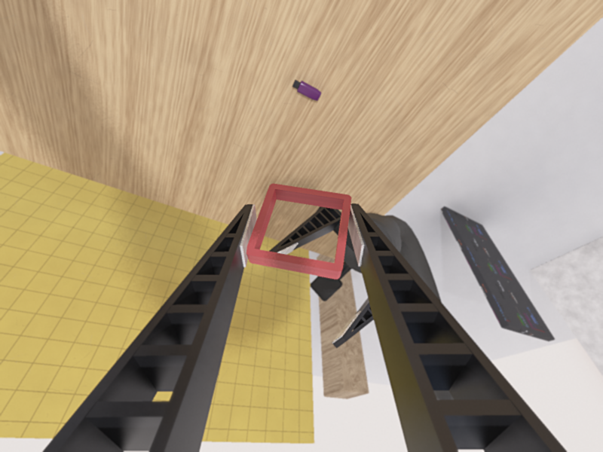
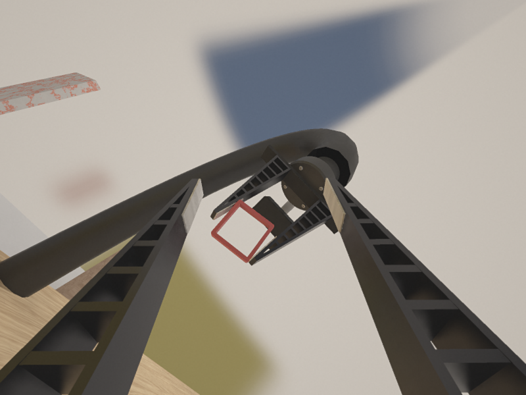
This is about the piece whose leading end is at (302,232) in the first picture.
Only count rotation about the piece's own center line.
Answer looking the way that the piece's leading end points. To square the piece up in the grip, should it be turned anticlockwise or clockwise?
anticlockwise
